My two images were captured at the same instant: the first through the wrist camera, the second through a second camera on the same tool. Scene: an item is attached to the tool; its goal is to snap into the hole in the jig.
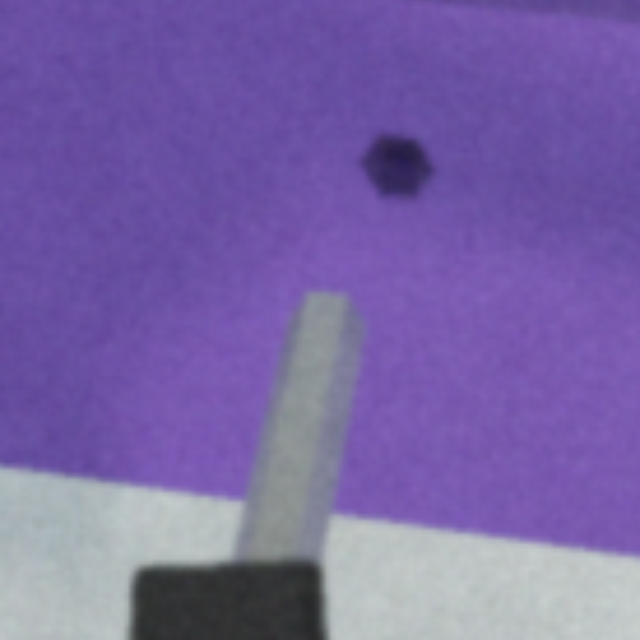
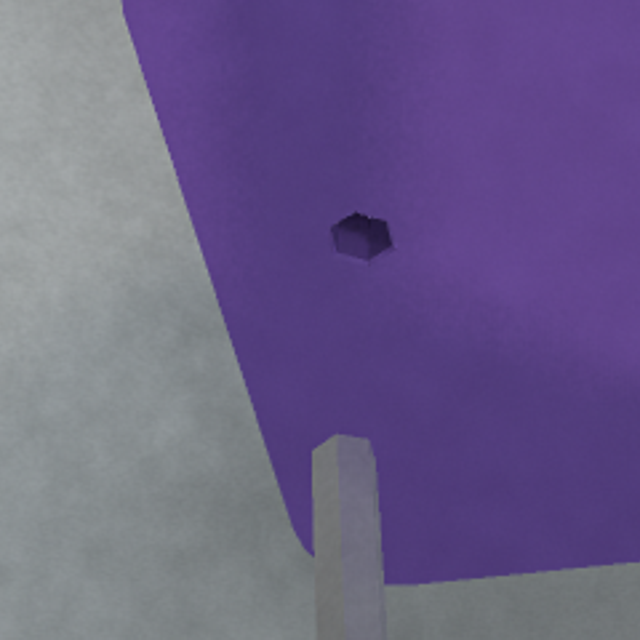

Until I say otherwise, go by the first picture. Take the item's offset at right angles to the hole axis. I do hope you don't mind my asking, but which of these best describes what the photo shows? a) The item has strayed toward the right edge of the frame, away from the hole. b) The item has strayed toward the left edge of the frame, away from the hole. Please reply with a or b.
b
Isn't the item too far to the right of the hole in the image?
No
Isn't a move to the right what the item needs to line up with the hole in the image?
Yes
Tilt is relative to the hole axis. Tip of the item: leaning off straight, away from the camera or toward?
Toward
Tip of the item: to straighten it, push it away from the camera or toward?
Away
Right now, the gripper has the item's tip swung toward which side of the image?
Left
